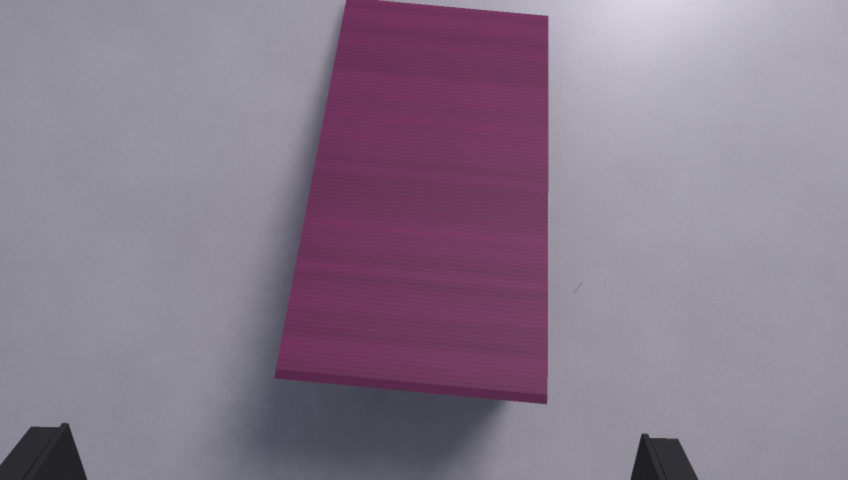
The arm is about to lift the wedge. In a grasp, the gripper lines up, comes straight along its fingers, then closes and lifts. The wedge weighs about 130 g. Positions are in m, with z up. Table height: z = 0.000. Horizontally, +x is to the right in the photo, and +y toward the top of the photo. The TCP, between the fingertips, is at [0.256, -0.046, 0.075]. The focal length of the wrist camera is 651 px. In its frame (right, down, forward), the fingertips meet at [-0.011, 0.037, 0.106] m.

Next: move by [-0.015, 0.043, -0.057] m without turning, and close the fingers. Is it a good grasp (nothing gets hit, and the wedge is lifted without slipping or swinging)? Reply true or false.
false

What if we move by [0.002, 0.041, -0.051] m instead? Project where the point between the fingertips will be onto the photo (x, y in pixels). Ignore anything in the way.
[389, 247]

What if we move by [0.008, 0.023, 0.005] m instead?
[407, 322]

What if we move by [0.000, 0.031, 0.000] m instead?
[359, 274]
